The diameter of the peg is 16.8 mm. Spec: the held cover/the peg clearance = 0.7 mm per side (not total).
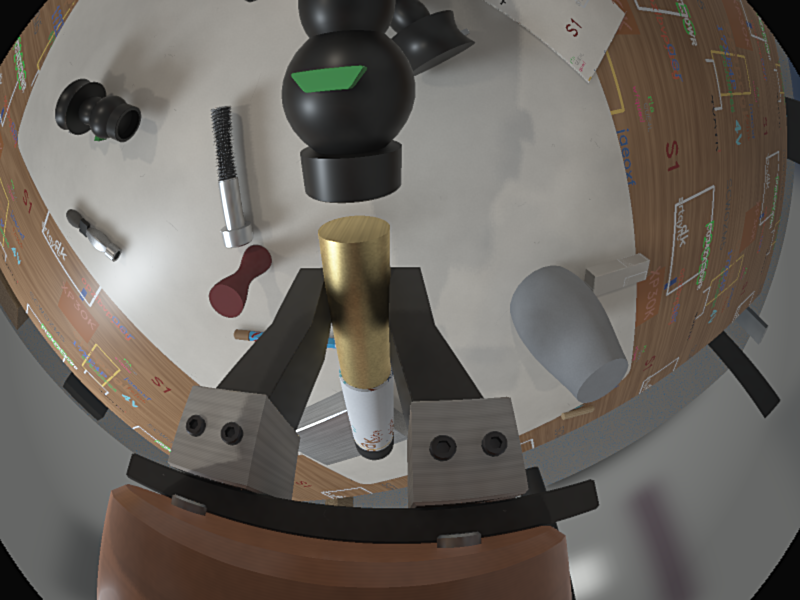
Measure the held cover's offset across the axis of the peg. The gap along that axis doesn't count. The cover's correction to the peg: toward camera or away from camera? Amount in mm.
Toward camera, 3.9 mm.

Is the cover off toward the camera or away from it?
away

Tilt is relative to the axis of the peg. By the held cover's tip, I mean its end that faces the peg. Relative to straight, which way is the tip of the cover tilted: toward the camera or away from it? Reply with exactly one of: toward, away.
away

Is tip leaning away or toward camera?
away

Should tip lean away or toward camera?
toward
